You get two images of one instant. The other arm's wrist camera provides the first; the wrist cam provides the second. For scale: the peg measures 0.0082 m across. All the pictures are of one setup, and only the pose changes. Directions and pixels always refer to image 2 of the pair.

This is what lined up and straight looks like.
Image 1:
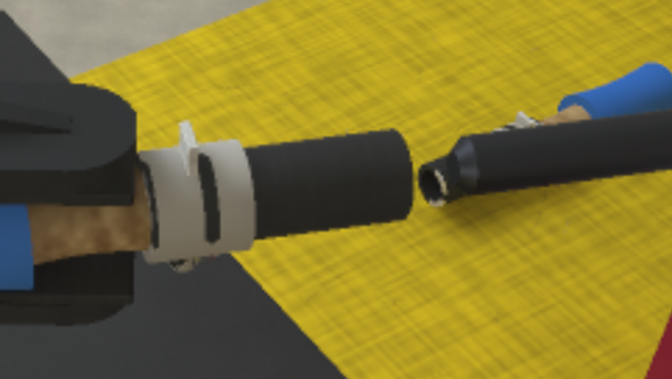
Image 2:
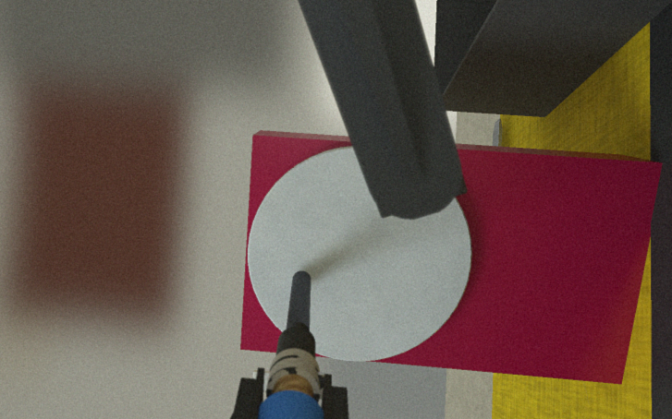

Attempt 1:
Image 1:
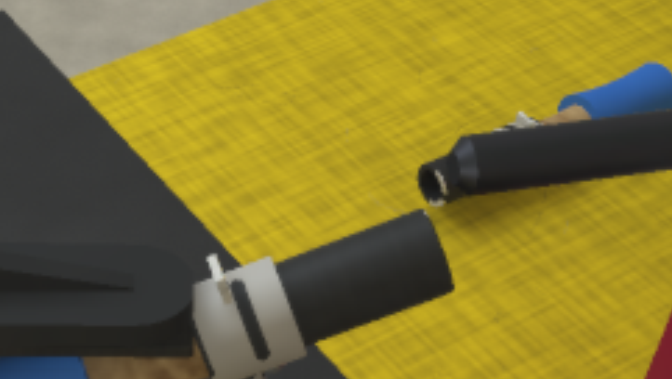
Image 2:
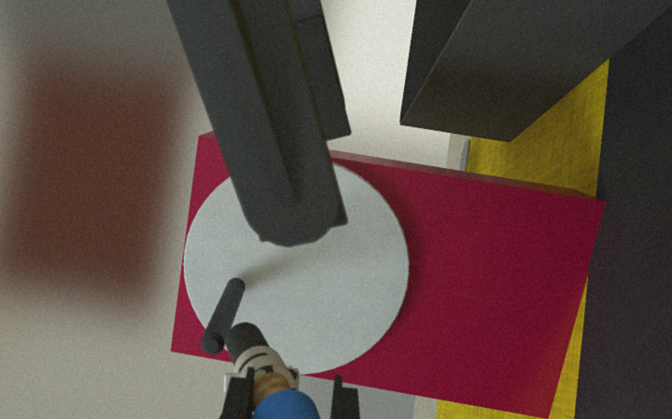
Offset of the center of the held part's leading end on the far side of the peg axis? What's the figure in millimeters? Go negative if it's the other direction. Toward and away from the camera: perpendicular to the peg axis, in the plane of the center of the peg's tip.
-7
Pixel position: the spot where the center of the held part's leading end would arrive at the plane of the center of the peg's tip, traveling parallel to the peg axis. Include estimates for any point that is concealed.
[244, 337]
